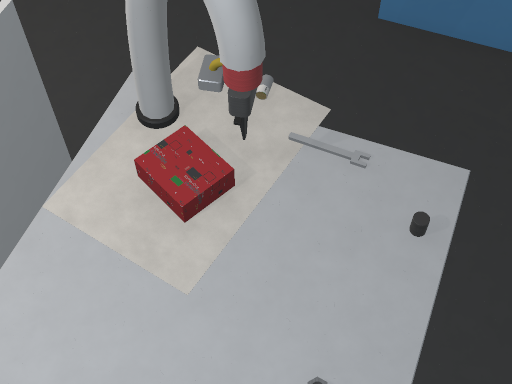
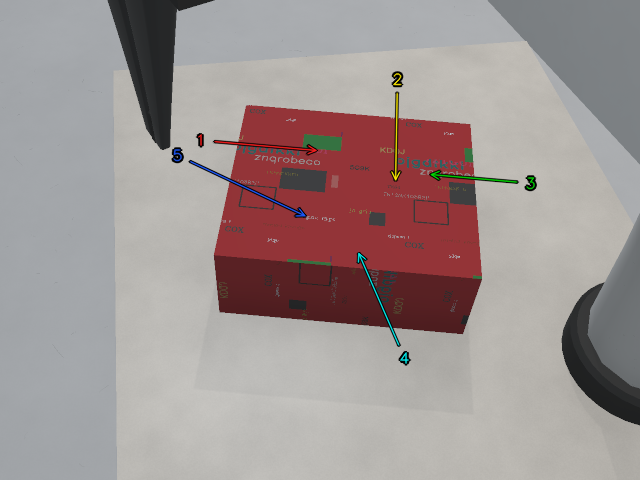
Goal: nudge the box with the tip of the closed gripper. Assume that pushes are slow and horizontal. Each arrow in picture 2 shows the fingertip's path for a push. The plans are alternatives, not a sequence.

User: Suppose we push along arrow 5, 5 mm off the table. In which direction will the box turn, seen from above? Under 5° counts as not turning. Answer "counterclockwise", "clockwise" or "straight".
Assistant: straight

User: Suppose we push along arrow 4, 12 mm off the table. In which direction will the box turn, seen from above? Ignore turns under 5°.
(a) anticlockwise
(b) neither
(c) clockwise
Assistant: b
